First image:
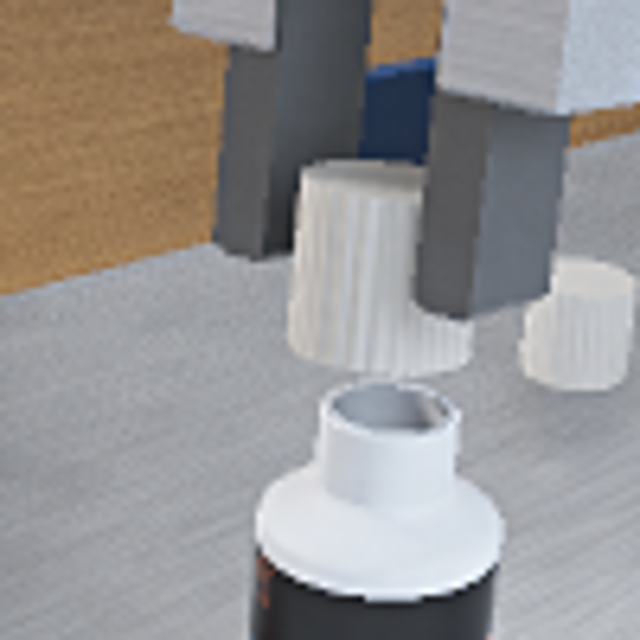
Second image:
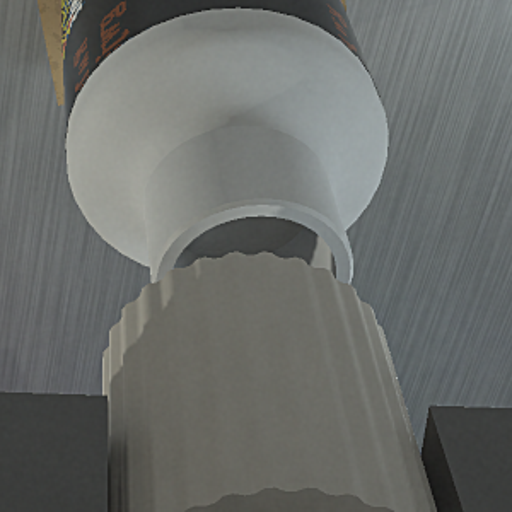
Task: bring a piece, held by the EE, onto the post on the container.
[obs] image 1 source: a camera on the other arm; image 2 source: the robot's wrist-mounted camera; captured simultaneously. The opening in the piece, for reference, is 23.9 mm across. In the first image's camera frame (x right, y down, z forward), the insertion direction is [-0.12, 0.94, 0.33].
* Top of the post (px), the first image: (390, 408)
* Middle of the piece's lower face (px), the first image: (378, 347)
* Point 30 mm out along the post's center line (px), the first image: (406, 233)
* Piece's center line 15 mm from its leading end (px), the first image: (387, 256)
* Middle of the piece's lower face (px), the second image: (244, 367)
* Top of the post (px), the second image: (253, 279)
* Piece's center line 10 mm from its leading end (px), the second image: (256, 447)
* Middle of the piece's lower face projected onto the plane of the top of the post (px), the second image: (230, 289)
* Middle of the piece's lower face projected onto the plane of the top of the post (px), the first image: (373, 406)
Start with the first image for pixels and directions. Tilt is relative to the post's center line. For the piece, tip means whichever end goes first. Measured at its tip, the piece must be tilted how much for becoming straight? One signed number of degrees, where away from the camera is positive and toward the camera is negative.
+6.2°
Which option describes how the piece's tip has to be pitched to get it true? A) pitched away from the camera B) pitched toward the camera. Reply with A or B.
A
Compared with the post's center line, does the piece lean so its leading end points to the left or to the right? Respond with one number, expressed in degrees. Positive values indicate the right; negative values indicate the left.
-0.9
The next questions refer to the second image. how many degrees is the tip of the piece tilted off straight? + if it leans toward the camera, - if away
-6.0°
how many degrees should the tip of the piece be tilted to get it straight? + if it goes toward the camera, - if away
+6.0°
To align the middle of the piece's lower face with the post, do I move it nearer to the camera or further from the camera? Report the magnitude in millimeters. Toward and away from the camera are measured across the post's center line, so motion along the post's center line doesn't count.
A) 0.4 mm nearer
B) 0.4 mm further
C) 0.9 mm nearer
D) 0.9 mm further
C
